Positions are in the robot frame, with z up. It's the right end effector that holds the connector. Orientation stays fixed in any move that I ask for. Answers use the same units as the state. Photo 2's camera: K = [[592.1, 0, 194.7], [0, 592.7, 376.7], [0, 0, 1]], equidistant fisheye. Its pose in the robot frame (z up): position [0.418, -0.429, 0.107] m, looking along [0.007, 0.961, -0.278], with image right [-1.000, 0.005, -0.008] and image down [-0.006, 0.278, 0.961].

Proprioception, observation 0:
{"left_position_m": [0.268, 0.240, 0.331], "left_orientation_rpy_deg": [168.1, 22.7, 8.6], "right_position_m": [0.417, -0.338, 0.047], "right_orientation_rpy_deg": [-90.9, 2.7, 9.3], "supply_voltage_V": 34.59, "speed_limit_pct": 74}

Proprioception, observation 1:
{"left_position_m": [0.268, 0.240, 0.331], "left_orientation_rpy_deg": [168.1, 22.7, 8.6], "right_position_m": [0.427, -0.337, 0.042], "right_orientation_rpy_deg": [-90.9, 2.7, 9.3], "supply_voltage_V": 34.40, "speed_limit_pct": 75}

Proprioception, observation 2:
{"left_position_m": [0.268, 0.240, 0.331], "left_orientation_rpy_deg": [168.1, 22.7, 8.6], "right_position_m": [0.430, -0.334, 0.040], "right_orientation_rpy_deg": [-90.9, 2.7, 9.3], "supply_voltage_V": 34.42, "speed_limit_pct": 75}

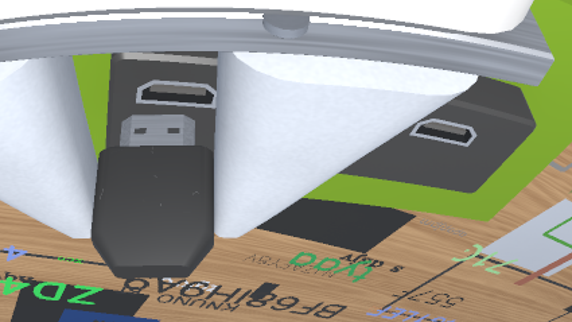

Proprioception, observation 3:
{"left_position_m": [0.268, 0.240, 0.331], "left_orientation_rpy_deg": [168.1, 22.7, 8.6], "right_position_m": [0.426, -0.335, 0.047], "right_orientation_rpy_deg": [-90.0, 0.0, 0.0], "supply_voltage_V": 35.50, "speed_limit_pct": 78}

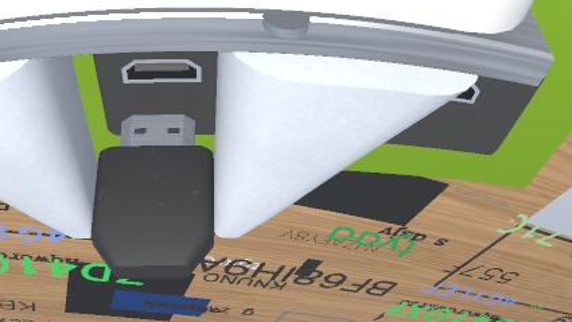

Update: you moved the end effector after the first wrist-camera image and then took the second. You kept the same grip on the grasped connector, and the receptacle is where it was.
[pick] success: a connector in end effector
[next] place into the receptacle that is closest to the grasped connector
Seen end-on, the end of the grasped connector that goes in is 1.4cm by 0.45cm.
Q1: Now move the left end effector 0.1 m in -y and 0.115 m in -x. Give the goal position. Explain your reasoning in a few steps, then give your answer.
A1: Now at [0.268, 0.240, 0.331]
Move by [-0.115, -0.100, 0.000]
x: 0.268 - 0.115 = 0.153
y: 0.240 - 0.100 = 0.140
z: 0.331 + 0.000 = 0.331
So: [0.153, 0.140, 0.331]
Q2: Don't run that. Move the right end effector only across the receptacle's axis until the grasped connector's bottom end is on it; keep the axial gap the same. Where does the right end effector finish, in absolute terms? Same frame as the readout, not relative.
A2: [0.426, -0.335, 0.047]
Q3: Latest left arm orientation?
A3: [168.1, 22.7, 8.6]
